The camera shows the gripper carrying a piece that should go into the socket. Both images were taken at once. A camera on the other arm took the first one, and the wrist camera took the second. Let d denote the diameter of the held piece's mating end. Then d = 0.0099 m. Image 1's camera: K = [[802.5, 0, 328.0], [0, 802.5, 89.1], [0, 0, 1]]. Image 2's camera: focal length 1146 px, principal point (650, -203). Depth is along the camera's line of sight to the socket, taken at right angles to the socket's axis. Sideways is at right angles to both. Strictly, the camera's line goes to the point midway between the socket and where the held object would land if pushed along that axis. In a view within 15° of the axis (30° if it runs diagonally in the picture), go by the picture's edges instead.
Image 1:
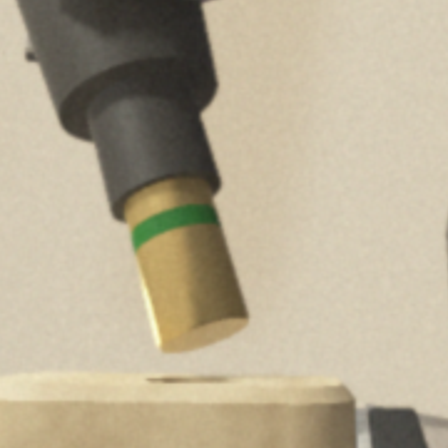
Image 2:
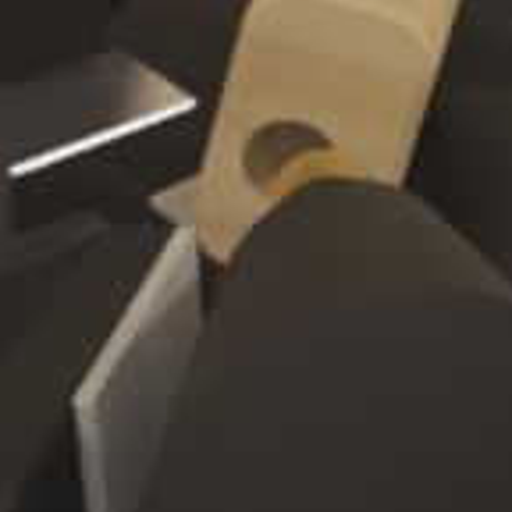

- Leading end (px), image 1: (205, 336)
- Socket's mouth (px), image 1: (197, 380)
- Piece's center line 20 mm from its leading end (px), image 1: (159, 169)
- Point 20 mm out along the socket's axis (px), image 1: (209, 179)
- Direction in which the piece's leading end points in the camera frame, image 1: [0.34, 0.83, -0.45]
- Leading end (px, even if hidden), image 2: (319, 196)
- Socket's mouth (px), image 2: (290, 163)
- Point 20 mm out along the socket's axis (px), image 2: (230, 284)
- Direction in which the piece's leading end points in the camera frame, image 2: [-0.33, 0.04, 0.94]
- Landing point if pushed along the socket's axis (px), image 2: (328, 174)
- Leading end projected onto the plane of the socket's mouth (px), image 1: (203, 377)
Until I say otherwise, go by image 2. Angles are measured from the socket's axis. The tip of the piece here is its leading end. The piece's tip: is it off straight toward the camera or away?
Away, by 22°.
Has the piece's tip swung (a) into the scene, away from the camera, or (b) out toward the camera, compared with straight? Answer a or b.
a
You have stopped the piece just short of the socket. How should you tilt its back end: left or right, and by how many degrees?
Left, 9°
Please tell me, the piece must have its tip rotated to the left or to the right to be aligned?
To the right.
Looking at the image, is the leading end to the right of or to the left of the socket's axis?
Right
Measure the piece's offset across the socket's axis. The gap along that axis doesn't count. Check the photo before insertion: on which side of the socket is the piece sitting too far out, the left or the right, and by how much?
The right, 4 mm
